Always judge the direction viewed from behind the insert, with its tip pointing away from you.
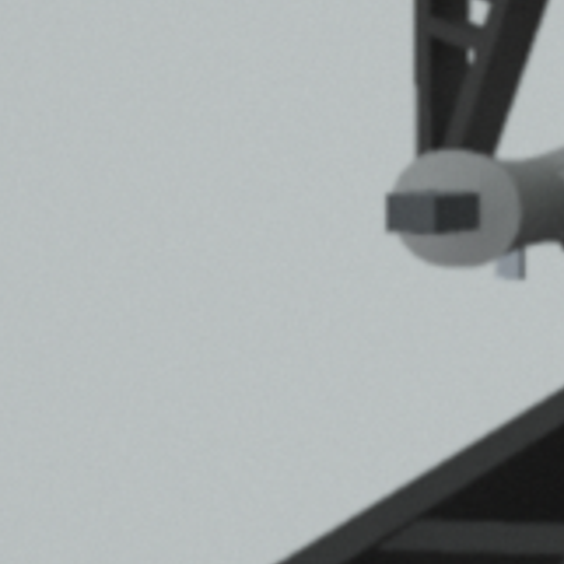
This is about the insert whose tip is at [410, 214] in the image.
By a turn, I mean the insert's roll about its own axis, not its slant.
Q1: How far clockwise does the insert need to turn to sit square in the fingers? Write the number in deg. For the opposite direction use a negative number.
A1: -19
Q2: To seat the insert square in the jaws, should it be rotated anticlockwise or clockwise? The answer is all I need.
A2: anticlockwise
